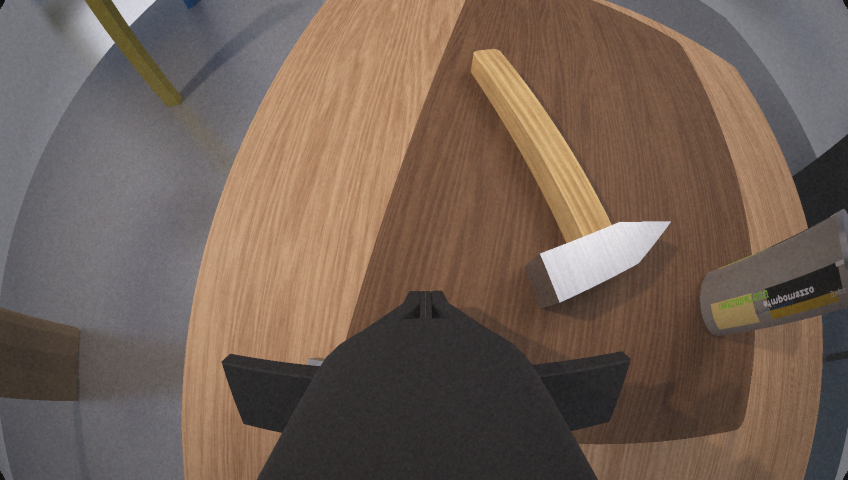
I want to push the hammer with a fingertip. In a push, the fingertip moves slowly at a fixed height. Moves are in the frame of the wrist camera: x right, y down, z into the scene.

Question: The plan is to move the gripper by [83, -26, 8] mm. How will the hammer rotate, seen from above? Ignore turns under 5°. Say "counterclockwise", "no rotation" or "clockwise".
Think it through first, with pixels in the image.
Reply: The push goes from [425, 303] to [570, 250].
In the image, it goes mostly right.
The center of mass is at [591, 244].
The push's line passes through the center of mass.
Pushing right, through the center of mass, slides it with almost no turn.
Answer: no rotation
